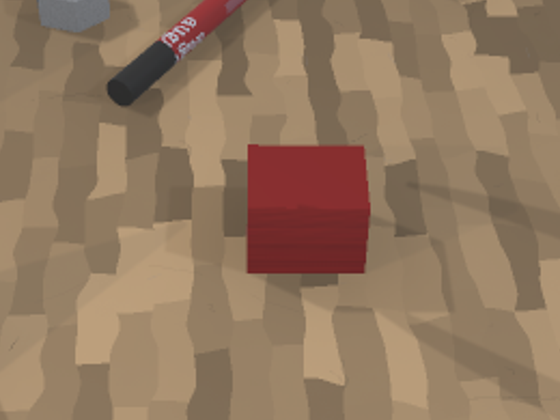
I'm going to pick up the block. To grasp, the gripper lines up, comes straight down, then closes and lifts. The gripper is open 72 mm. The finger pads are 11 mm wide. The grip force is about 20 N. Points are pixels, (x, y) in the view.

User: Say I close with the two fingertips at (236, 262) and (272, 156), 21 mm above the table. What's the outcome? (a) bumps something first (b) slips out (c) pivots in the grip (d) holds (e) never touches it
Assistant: d
